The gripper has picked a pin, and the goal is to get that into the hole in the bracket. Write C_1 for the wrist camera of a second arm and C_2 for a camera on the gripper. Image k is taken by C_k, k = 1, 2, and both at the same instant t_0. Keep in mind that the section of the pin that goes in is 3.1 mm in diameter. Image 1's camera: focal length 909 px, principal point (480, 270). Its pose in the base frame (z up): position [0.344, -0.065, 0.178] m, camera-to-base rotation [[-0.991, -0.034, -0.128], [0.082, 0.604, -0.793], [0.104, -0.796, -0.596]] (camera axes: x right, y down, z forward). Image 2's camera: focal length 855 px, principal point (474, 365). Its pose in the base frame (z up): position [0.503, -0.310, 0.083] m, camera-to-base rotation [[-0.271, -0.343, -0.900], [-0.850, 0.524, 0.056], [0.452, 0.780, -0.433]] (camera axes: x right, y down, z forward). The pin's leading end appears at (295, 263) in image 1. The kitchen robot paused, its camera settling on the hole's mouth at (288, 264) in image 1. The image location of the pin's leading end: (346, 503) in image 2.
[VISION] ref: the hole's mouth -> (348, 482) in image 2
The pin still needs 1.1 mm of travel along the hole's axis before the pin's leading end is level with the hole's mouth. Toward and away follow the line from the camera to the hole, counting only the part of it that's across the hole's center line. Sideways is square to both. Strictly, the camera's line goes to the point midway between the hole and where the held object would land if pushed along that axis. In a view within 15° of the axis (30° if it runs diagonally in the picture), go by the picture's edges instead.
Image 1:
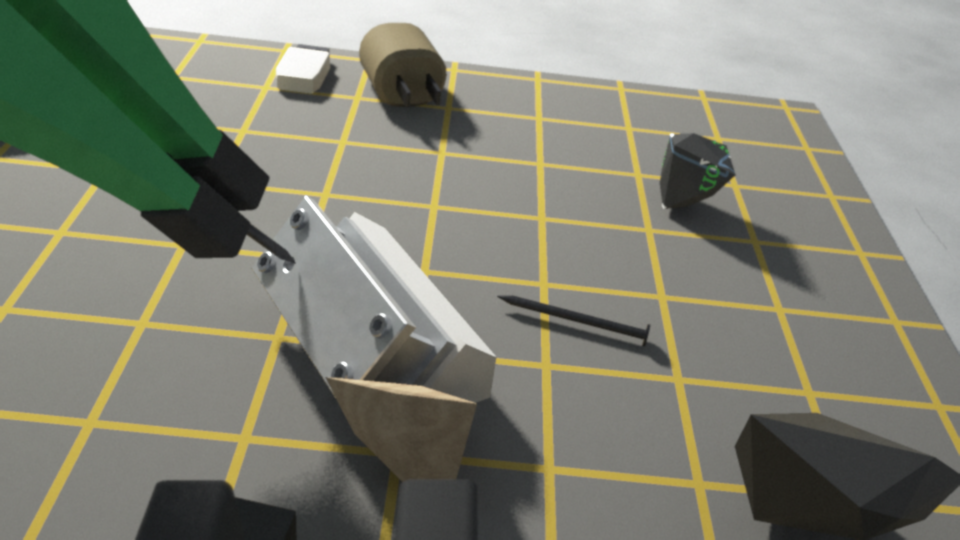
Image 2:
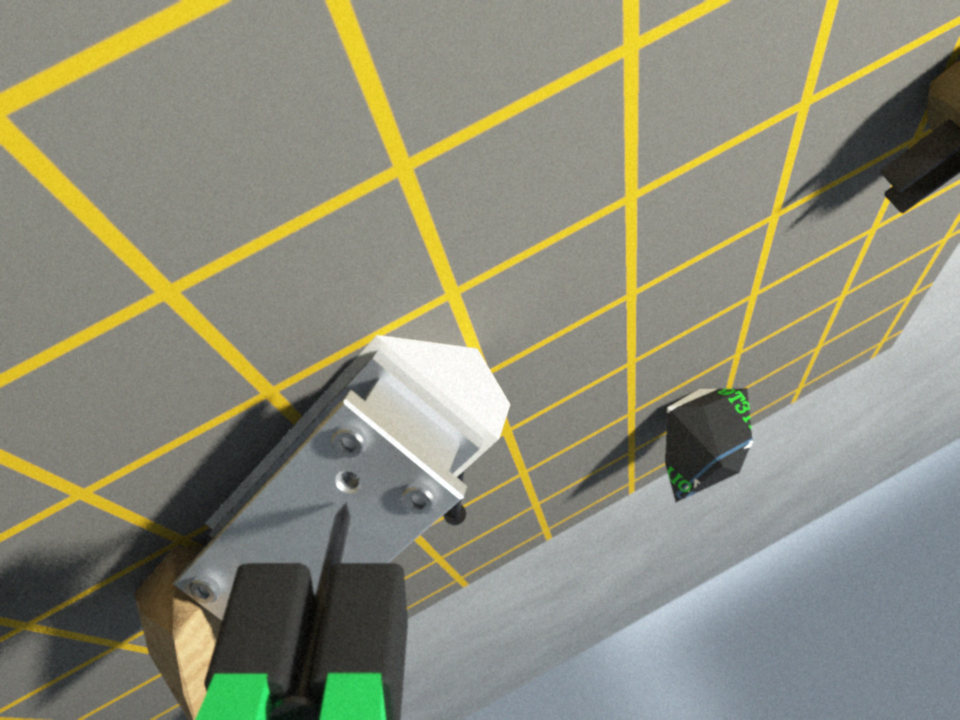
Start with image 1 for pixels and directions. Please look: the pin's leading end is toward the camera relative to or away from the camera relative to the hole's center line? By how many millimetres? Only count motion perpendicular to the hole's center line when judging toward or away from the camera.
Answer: toward, 3.8 mm
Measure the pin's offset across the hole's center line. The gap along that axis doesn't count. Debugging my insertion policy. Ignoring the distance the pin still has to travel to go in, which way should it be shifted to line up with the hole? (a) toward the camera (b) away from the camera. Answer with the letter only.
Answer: b
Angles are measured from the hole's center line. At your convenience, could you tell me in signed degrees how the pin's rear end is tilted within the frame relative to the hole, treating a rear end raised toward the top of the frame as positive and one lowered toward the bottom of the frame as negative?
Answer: +10°
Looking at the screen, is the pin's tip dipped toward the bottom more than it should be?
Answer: Yes
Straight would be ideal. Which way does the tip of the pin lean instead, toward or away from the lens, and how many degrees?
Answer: Toward the lens, 4°
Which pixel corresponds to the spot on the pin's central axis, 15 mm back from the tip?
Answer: (256, 234)
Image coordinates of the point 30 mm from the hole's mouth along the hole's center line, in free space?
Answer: (201, 226)
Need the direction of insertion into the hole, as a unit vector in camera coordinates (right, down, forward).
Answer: [0.58, 0.32, 0.74]
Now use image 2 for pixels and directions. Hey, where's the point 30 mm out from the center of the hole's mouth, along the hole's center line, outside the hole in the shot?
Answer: (282, 596)
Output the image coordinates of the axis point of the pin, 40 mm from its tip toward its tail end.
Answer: (306, 676)
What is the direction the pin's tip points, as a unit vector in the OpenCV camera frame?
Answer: [0.00, -0.45, 0.89]
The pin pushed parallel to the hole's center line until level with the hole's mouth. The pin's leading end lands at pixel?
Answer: (348, 499)
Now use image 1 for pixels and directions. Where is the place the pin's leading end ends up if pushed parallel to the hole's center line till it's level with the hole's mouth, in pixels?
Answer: (298, 264)
